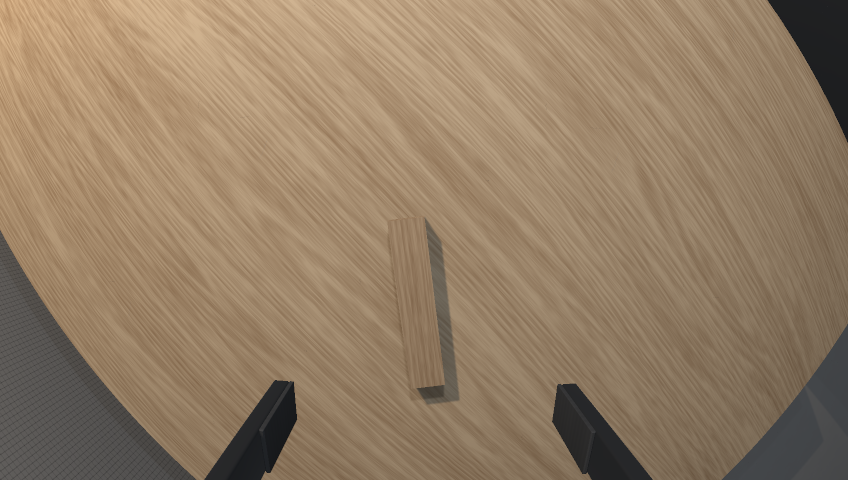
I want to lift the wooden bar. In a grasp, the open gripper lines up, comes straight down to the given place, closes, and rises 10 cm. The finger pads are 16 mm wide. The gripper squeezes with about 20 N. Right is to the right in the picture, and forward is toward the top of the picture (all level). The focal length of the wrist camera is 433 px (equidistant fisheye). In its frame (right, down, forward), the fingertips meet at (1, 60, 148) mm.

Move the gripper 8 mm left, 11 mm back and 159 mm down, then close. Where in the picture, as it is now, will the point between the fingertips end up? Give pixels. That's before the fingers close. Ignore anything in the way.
(410, 314)

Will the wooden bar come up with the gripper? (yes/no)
yes

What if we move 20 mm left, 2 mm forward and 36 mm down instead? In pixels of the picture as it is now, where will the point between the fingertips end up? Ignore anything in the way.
(378, 362)

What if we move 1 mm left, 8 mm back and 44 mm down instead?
(421, 376)

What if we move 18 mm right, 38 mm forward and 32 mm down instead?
(468, 285)

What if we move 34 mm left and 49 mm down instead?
(350, 356)
